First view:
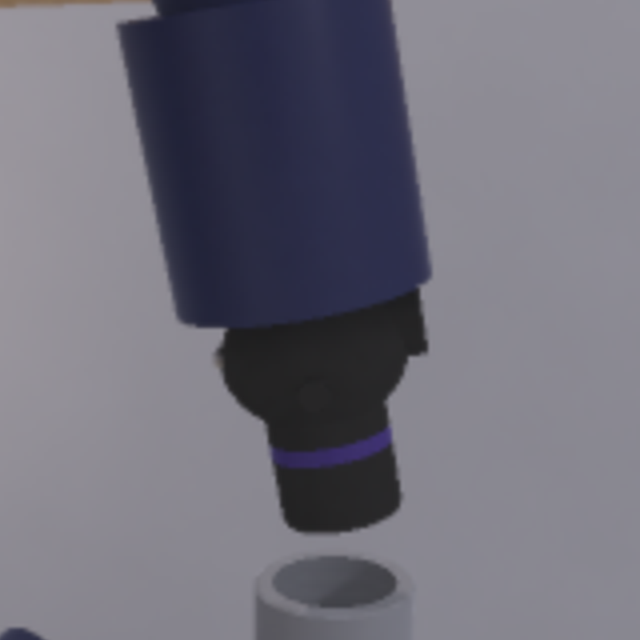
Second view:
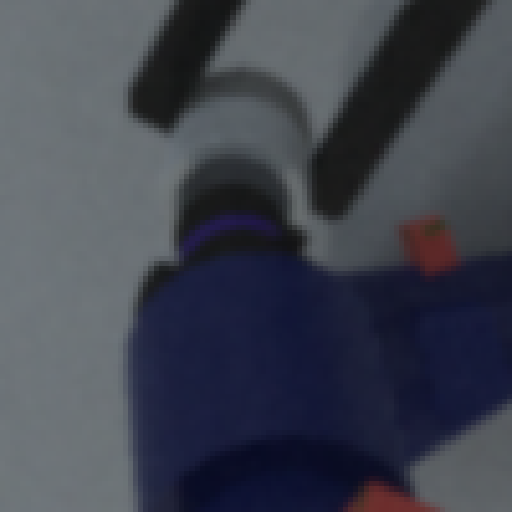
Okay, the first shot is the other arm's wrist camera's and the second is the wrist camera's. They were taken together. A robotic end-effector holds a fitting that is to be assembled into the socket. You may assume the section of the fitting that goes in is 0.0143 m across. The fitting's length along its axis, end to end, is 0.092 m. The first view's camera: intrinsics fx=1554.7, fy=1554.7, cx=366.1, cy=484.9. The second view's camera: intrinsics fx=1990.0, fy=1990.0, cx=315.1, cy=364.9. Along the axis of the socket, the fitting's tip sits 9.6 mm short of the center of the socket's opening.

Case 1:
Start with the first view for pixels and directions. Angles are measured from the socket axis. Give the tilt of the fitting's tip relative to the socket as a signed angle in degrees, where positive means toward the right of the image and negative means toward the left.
+11°
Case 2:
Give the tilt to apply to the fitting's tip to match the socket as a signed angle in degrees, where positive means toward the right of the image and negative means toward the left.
-11°
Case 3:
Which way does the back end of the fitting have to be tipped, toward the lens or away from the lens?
Toward the lens
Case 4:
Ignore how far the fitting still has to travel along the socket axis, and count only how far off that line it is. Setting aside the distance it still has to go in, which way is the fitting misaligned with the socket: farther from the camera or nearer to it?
Nearer
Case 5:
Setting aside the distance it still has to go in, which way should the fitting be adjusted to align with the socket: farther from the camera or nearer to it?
Farther
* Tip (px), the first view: (343, 512)
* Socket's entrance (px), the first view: (334, 581)
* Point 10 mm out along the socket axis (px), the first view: (336, 504)
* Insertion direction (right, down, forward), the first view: [-0.02, 0.93, 0.36]
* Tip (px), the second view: (229, 228)
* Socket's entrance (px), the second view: (233, 207)
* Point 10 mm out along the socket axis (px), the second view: (229, 242)
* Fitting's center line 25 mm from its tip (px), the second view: (249, 347)
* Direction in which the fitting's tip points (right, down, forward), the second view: [-0.13, -0.61, 0.78]
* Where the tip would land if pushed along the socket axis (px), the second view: (233, 195)
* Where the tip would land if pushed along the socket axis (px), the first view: (342, 586)
